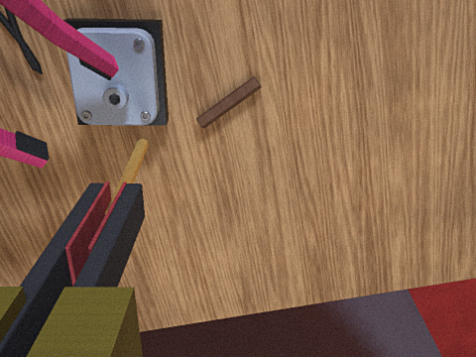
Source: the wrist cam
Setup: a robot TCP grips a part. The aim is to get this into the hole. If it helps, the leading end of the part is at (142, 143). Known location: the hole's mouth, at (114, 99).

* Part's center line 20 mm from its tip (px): (135, 160)
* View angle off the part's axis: 24°
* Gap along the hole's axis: 14.9 mm
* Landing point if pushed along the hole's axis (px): (148, 132)
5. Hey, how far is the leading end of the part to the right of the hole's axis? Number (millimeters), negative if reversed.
14.4
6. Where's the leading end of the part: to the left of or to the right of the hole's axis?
Right
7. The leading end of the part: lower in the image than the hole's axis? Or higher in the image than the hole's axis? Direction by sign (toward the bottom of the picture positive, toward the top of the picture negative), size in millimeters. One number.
16.9
